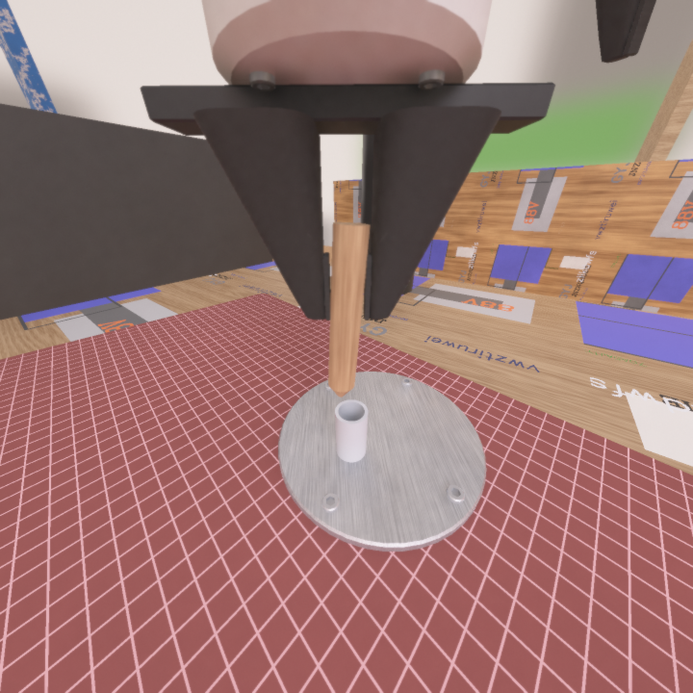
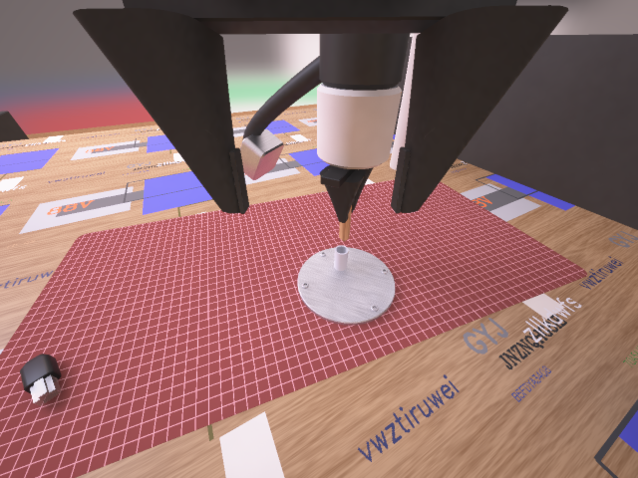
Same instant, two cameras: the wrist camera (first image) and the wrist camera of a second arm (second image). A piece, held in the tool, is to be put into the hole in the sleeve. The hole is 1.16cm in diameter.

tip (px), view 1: (340, 395)
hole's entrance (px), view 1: (351, 411)
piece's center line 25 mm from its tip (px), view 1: (344, 343)
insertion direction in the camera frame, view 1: [0.00, 0.86, 0.51]
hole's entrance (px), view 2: (341, 249)
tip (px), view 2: (343, 241)
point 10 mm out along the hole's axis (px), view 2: (342, 242)
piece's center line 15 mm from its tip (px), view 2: (344, 230)
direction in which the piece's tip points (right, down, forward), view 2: [0.03, 0.73, 0.68]
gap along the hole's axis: 8.9 mm
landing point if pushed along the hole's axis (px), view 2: (343, 247)
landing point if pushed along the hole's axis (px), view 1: (341, 410)

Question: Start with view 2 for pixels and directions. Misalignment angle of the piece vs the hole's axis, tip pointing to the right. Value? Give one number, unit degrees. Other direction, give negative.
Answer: 1.2

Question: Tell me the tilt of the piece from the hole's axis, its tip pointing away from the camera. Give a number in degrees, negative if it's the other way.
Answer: 3.5

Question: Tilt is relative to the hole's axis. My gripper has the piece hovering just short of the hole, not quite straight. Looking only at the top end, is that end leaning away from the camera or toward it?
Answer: Toward the camera.

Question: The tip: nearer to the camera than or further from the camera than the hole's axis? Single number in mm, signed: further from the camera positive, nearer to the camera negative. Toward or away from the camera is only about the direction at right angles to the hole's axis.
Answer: 4.3

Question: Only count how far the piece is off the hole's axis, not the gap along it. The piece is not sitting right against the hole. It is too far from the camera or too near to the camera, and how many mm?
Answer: Too far from the camera, by 4.3 mm.

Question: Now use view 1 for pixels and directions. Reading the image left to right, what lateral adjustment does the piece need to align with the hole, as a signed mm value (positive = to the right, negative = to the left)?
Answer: +4.5 mm

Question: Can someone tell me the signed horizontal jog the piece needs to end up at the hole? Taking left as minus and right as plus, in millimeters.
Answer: +4.5 mm

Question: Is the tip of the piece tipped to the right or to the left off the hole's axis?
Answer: left
